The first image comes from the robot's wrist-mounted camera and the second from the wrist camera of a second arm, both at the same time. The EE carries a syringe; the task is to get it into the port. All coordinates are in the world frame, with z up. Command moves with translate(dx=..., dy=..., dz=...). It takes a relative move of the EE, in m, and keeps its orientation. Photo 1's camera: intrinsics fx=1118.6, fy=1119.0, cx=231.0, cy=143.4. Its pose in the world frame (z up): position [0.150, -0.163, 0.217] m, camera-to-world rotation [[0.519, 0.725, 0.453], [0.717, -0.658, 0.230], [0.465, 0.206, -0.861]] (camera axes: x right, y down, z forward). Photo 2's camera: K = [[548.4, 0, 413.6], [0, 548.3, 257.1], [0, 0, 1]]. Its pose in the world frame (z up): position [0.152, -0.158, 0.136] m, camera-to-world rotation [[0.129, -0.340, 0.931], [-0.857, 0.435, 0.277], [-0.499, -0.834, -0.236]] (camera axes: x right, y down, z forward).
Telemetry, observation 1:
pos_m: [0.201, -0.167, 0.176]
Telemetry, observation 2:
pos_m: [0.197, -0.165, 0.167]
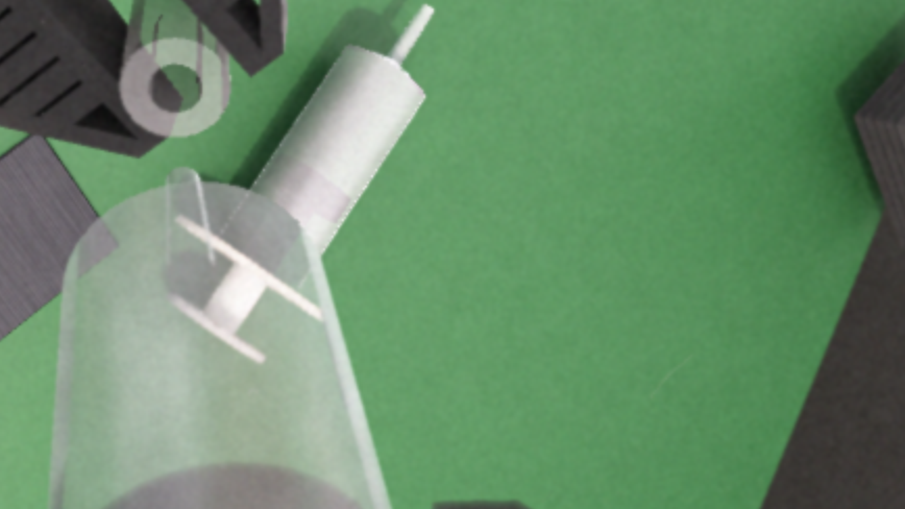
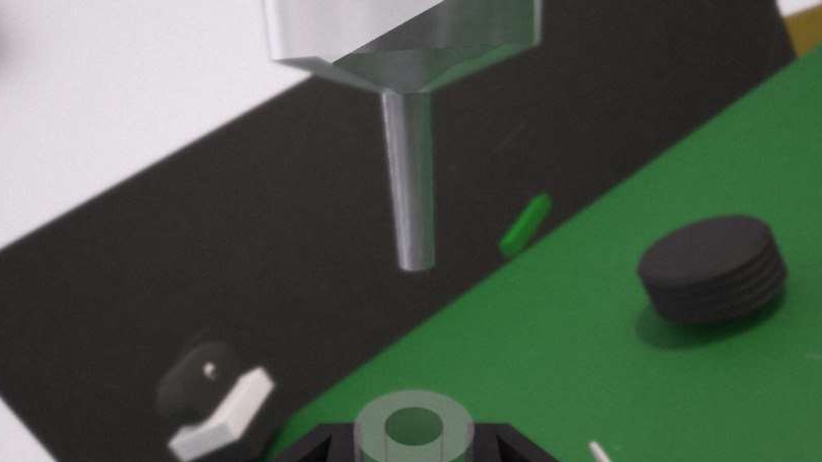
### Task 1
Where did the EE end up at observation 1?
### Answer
[0.201, -0.167, 0.176]
